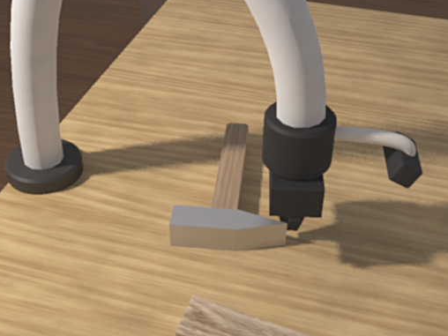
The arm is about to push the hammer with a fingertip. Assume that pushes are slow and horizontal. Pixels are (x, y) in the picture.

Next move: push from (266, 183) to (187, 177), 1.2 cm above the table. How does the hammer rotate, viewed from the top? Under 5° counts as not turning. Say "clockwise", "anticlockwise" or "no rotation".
anticlockwise
